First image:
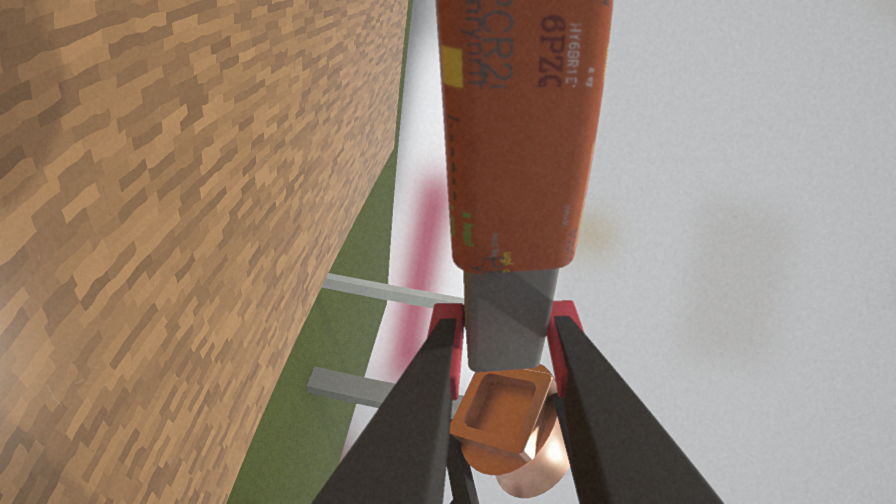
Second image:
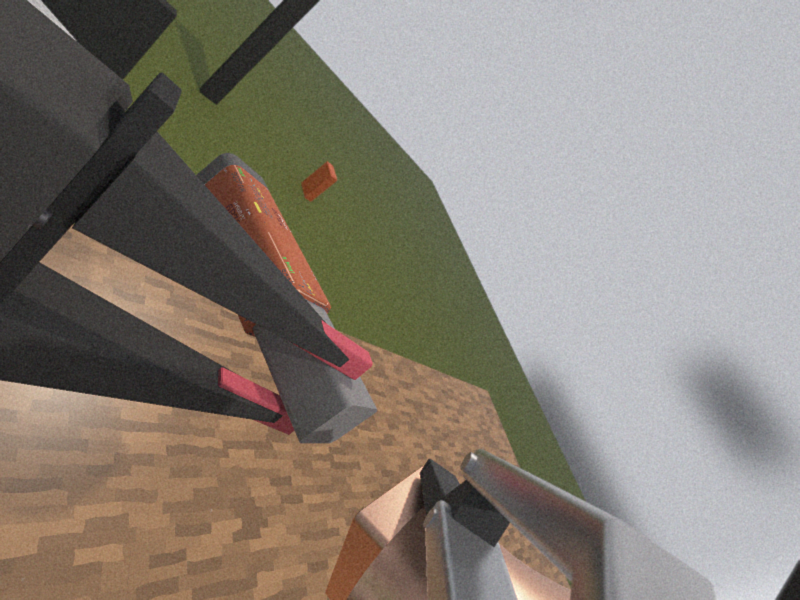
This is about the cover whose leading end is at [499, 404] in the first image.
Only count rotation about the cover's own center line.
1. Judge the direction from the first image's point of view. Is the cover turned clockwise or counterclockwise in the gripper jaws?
Clockwise
